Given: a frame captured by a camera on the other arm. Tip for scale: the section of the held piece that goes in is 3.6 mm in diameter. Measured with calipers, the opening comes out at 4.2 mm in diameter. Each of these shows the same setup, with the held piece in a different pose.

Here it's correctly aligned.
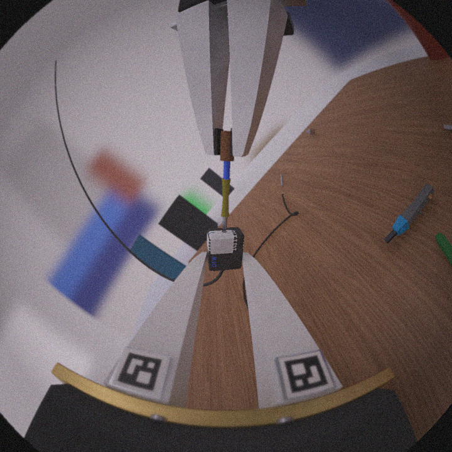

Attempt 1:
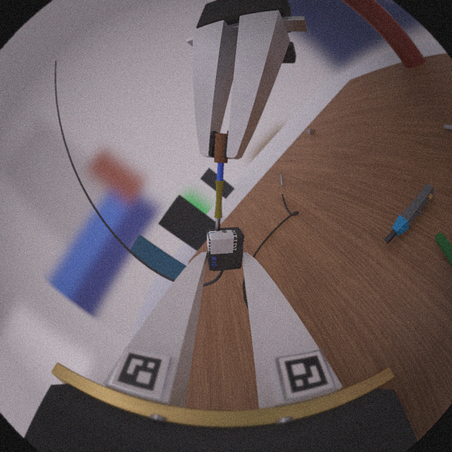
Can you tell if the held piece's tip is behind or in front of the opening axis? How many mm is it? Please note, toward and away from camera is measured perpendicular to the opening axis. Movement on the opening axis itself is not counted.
Behind, 0.7 mm
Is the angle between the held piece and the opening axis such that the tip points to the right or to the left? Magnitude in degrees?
Left, 1°
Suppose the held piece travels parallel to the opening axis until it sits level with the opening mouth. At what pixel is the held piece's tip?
(217, 230)
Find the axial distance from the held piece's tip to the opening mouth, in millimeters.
0.2 mm

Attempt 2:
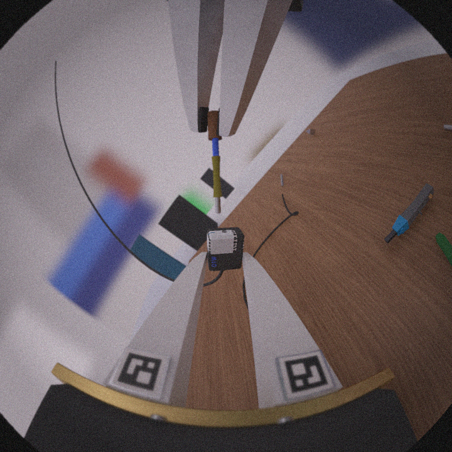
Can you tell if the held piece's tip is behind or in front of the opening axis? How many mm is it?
In front, 7.7 mm
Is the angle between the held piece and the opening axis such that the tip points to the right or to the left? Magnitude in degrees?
Right, 4°
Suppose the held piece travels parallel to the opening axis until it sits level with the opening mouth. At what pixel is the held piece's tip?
(217, 236)
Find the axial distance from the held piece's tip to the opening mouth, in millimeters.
17.7 mm

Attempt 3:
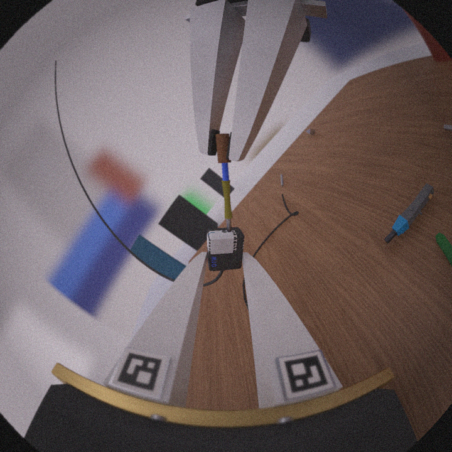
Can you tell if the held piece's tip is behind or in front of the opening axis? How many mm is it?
In front, 0.7 mm
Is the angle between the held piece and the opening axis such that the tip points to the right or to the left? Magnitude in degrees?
Right, 6°
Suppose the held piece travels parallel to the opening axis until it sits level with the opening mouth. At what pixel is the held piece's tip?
(229, 232)
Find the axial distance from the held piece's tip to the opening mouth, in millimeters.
0.5 mm

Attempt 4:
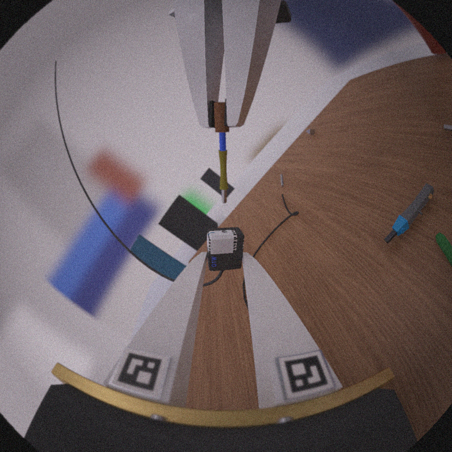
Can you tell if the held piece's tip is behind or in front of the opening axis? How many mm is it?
Behind, 4.9 mm
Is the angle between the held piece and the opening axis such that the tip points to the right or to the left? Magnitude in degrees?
Right, 3°
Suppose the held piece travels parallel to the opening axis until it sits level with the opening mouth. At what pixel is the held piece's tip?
(223, 228)
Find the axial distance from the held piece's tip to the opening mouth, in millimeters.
21.5 mm

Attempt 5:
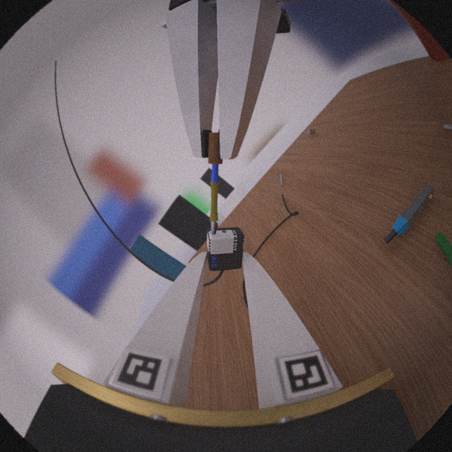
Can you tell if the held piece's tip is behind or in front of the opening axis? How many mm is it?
In front, 4.4 mm
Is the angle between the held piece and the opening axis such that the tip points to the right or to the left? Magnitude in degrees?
Left, 1°
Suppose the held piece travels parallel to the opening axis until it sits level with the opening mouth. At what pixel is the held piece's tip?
(213, 233)
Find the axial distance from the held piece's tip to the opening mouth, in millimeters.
0.2 mm
